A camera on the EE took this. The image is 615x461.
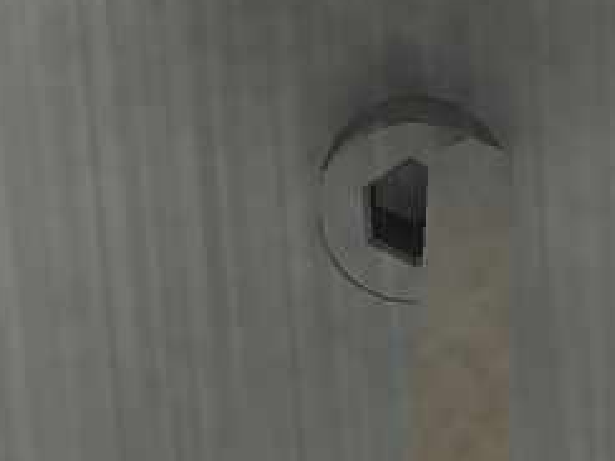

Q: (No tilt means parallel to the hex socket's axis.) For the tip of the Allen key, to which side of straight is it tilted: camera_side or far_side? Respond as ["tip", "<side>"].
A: ["tip", "camera_side"]

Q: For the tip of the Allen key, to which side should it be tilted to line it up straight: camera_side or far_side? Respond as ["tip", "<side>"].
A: ["tip", "far_side"]

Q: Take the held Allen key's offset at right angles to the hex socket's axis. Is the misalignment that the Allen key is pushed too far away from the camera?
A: No

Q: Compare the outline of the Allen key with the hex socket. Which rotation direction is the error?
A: Clockwise

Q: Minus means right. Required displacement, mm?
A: 4.0 mm

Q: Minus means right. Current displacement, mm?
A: -4.0 mm

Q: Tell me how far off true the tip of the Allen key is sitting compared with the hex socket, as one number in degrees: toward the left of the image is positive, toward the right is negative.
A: -1.6°
